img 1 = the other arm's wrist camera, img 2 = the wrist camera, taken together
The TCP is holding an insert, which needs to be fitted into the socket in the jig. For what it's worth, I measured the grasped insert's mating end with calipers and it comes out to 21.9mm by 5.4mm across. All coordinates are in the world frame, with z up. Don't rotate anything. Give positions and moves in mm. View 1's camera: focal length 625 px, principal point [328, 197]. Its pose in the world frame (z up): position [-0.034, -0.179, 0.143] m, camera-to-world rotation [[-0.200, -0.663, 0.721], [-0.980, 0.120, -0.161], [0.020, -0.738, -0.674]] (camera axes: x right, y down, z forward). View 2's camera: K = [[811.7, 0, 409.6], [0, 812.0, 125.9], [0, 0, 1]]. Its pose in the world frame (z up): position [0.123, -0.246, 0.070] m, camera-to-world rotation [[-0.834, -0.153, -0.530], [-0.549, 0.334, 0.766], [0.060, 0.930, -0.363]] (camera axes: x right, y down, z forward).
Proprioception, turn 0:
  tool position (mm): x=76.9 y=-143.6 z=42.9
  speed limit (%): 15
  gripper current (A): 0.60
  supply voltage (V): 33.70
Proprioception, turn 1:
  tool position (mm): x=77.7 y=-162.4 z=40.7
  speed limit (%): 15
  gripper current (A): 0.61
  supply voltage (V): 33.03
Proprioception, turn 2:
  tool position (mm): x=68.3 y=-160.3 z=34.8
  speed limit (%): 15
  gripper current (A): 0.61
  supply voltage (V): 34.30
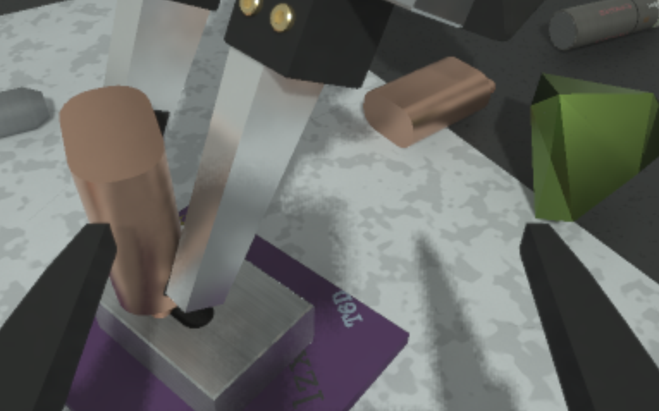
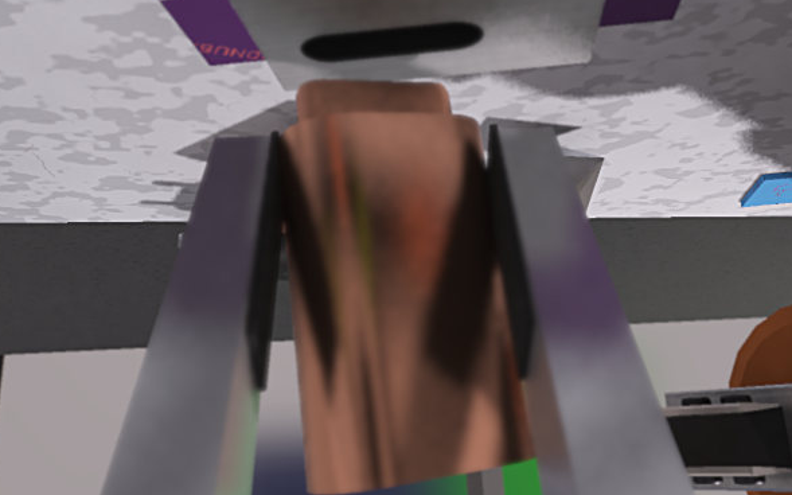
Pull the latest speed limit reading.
15%
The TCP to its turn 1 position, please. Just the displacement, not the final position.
x=9.4 y=-2.1 z=5.9
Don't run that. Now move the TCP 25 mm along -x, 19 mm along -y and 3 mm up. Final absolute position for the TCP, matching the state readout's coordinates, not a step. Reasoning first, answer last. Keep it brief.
Now at x=68.3 y=-160.3 z=34.8
Move by x=-25.0 y=-19.0 z=3.0
x: 68.3 - 25.0 = 43.3
y: -160.3 - 19.0 = -179.3
z: 34.8 + 3.0 = 37.8
Final answer: x=43.3 y=-179.3 z=37.8
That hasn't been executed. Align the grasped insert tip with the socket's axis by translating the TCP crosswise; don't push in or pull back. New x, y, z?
x=67.6 y=-164.3 z=34.8
